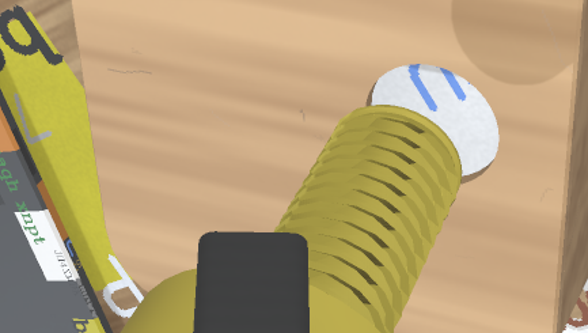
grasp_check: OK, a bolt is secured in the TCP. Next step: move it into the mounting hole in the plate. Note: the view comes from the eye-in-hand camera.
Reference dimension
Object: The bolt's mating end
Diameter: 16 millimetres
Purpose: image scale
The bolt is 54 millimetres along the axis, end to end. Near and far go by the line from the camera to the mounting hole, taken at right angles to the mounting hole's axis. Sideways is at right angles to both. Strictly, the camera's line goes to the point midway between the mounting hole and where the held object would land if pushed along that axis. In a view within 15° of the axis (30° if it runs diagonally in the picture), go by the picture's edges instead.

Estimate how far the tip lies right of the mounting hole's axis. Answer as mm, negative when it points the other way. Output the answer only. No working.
-1.0

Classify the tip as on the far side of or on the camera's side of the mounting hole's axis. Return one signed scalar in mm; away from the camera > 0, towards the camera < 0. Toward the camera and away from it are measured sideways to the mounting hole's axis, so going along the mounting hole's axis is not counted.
-1.5

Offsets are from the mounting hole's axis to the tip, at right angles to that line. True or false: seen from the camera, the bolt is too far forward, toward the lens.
True

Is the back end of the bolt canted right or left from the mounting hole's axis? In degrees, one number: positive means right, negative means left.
5

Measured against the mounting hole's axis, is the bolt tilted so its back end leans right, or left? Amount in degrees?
Right, 5°

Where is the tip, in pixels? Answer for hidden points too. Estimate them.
[396, 159]

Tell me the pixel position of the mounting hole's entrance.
[430, 126]

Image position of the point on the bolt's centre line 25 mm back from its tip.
[321, 302]

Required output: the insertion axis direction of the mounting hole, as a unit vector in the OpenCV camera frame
[0.45, -0.55, 0.70]

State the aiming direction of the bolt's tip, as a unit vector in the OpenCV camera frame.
[0.39, -0.60, 0.70]

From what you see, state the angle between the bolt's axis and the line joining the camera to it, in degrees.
40°

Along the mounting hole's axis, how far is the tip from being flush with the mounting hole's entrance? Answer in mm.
10.4 mm

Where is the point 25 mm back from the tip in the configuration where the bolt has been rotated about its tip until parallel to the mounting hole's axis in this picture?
[305, 290]

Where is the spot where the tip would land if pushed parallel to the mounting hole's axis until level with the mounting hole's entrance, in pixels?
[429, 113]
